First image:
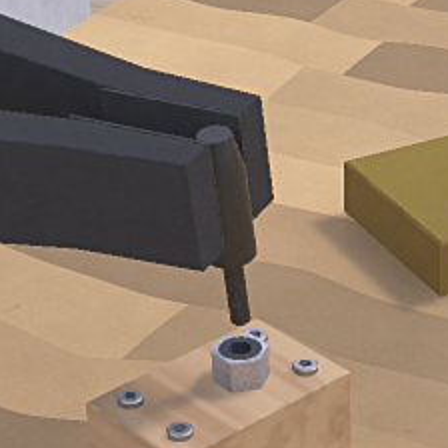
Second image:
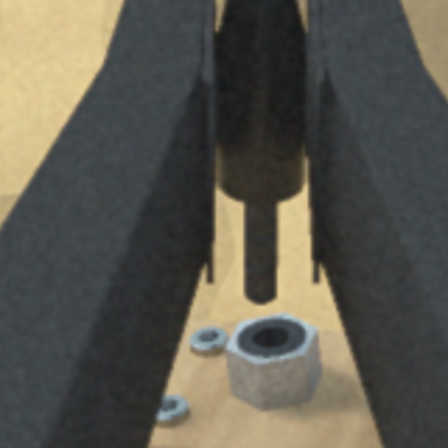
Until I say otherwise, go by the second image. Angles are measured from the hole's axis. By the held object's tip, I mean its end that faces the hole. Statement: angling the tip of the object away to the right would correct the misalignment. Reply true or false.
true
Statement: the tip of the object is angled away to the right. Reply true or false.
false
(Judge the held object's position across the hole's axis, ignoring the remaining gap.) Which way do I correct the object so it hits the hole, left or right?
right
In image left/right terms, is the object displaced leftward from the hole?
Yes
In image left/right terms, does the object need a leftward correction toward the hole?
No
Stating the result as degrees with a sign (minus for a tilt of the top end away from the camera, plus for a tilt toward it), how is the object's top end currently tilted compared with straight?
+3°
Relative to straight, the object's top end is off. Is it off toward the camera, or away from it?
toward
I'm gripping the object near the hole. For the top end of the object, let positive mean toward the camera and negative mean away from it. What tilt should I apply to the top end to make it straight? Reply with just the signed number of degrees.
-3
